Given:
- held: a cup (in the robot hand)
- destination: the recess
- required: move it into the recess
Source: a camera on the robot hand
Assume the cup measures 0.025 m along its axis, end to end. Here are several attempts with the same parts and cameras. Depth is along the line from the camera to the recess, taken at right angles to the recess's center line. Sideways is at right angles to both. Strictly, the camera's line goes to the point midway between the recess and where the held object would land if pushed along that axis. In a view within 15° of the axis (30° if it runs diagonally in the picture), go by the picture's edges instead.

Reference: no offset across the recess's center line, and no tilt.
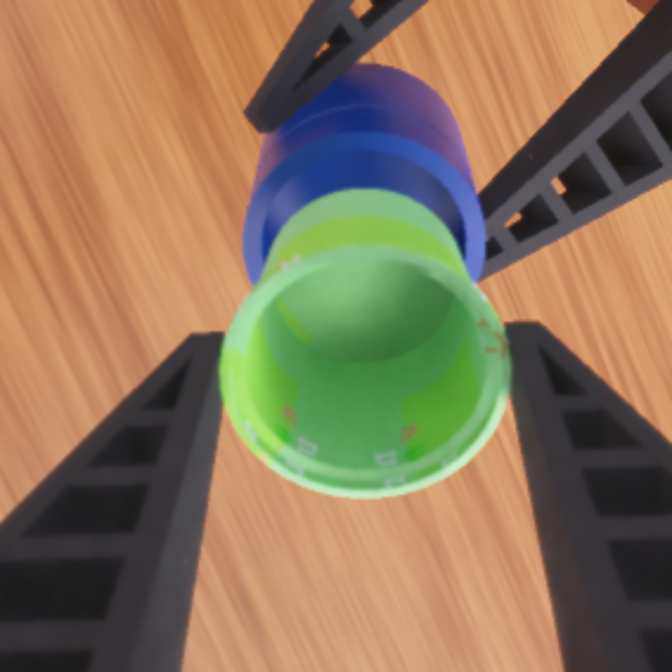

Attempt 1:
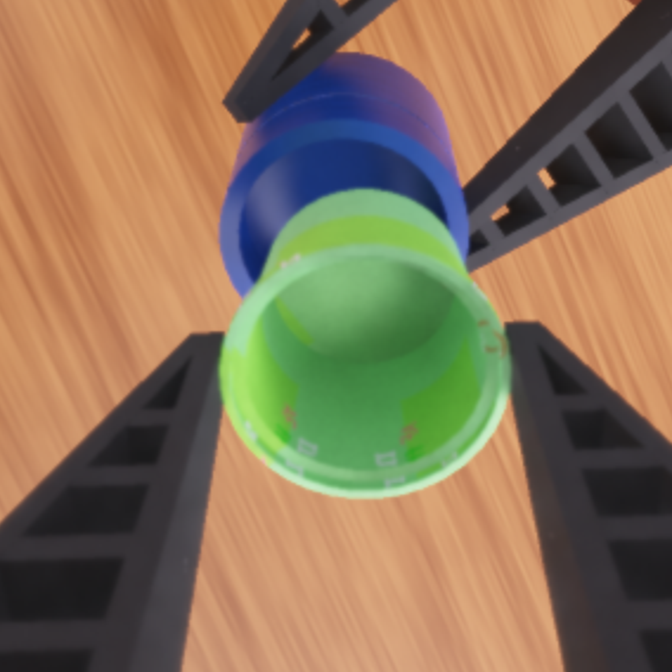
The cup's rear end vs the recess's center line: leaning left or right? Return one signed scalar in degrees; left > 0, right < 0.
0

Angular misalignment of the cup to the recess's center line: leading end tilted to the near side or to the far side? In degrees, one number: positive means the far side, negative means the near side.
0

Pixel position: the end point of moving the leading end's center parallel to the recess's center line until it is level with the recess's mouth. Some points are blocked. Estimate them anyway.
(364, 258)

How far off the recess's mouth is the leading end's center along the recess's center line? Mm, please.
7.1 mm

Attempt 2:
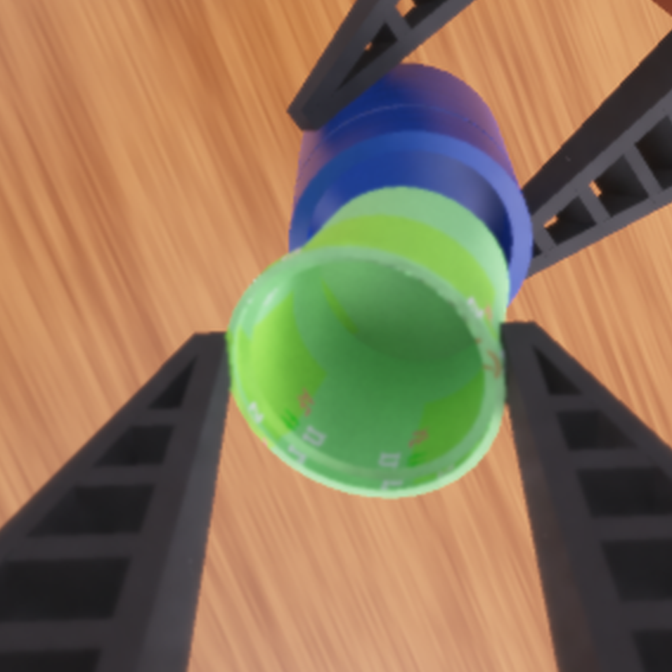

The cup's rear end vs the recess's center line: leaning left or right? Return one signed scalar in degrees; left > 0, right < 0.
15

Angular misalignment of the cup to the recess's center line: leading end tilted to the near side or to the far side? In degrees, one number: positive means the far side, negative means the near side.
0

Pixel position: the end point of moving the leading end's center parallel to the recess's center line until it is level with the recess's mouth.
(406, 244)

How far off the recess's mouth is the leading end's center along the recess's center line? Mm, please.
10.7 mm

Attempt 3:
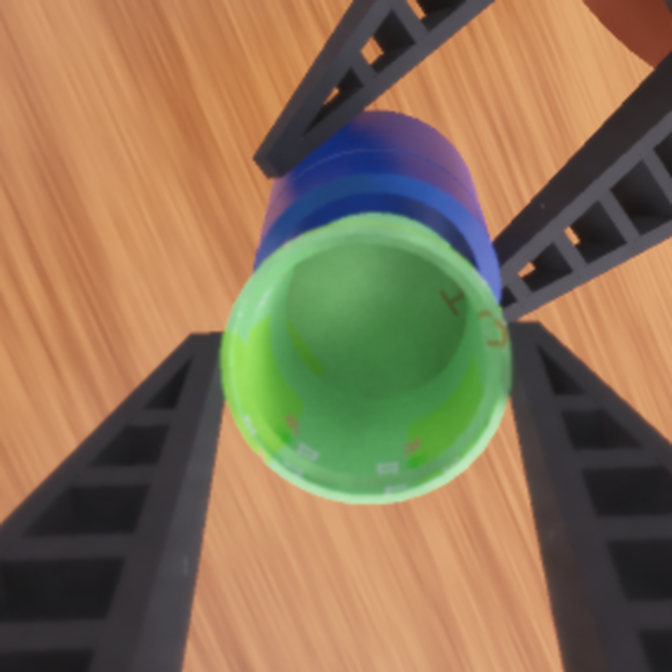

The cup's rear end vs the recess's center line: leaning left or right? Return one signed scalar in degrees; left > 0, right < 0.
3

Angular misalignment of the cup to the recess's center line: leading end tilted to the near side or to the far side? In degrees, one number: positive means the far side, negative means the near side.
9

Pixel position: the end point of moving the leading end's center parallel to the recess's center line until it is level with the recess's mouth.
(375, 294)

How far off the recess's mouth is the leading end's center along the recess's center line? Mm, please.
4.9 mm

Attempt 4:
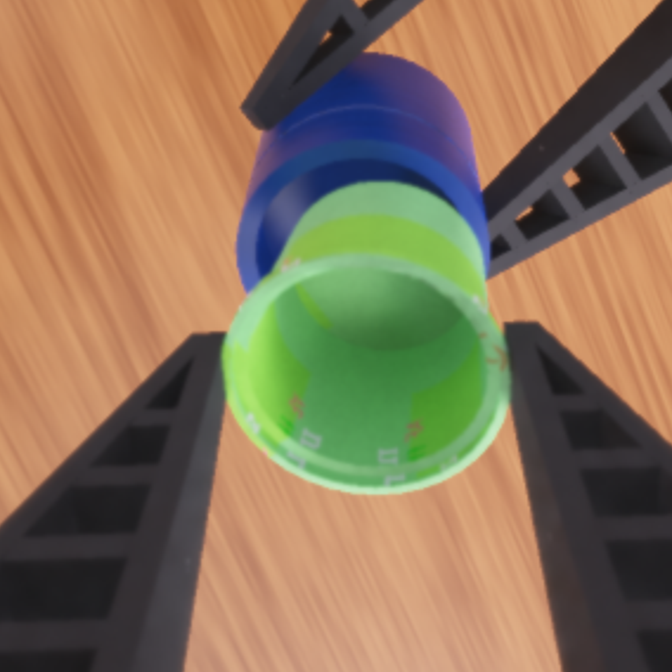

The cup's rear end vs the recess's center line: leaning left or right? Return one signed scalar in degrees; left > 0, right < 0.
5

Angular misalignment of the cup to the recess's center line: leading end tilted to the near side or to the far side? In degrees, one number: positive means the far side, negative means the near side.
-1

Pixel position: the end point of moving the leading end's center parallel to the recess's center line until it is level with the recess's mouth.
(384, 256)

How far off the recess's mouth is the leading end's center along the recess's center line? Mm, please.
3.8 mm

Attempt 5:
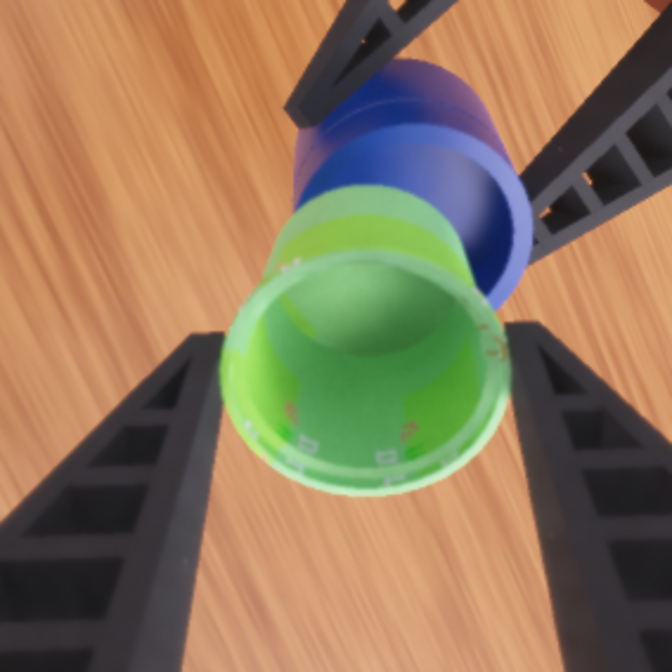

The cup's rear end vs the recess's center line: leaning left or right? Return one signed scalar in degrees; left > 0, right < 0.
3

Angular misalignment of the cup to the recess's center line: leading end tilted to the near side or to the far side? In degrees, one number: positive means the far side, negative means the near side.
-2

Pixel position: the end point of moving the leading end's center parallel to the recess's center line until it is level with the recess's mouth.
(364, 239)

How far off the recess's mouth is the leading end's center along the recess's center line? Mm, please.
11.3 mm

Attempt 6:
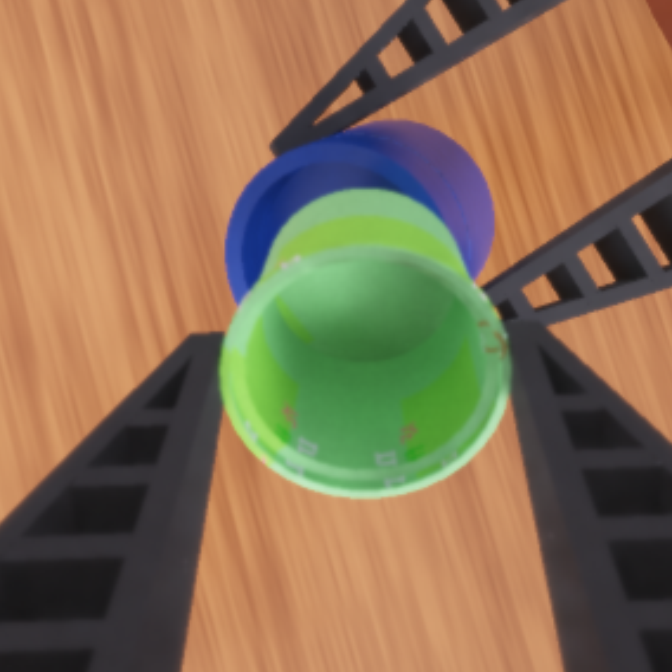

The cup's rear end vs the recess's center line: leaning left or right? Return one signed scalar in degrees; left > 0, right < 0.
-16

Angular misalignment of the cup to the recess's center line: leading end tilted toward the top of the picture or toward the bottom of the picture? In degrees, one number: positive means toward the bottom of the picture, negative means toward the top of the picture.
-13

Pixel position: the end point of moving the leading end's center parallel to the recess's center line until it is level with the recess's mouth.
(384, 262)

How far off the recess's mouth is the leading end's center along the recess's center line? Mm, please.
10.4 mm

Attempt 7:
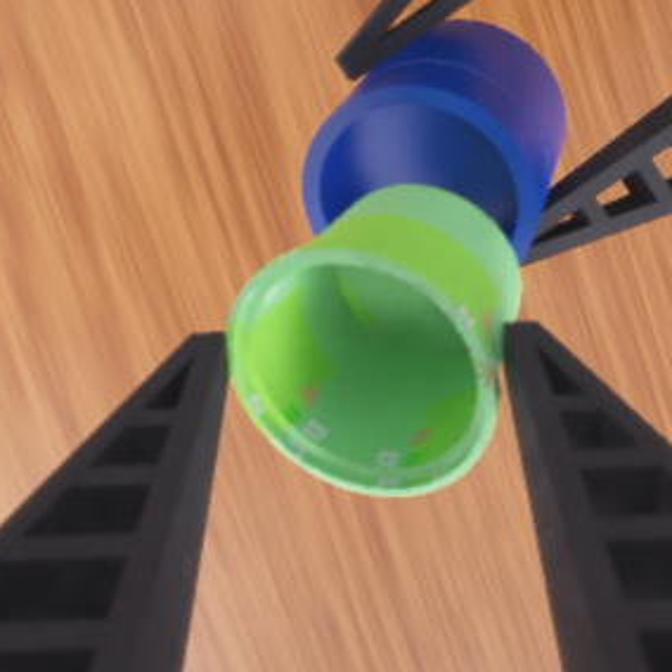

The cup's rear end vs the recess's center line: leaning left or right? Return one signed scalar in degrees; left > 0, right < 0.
4

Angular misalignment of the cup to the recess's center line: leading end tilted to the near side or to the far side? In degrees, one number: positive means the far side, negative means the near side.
-4

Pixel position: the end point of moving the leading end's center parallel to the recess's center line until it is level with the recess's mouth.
(446, 229)

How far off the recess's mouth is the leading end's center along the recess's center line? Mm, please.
14.2 mm
